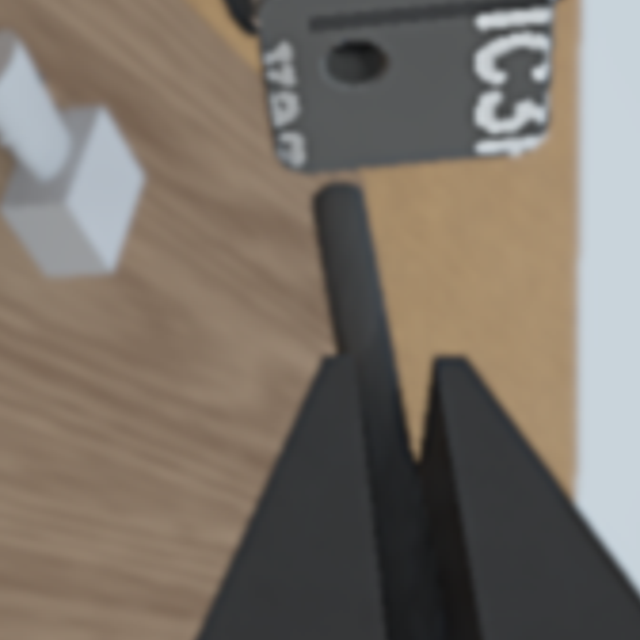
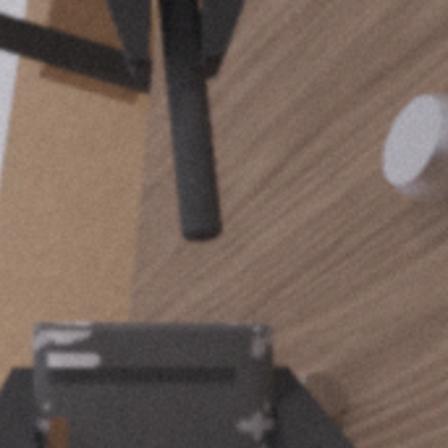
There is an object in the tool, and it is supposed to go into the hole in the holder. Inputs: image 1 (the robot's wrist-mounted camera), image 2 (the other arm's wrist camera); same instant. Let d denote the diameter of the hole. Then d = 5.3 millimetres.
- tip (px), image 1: (336, 192)
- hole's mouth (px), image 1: (355, 65)
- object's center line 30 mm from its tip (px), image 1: (394, 512)
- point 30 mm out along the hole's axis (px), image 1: (380, 338)
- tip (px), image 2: (202, 239)
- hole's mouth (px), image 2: (187, 323)
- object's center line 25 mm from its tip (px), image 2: (181, 32)
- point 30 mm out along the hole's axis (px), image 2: (188, 52)
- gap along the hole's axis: 10 mm
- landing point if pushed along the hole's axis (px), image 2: (202, 322)
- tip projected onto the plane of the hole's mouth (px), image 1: (330, 112)

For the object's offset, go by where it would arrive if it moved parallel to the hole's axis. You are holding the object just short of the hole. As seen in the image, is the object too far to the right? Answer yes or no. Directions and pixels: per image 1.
No

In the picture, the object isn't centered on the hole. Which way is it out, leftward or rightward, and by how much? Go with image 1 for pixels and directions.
Leftward, 3 mm

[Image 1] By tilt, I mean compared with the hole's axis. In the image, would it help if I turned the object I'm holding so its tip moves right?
Yes

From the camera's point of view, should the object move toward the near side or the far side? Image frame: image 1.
Toward the near side.

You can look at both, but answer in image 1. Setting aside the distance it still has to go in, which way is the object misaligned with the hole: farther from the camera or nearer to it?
Farther

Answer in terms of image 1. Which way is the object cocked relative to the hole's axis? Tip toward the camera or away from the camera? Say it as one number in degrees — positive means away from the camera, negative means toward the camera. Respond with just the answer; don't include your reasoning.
-8

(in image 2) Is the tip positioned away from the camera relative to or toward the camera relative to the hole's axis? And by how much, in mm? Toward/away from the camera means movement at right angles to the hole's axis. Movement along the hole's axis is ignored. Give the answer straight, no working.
away, 6 mm
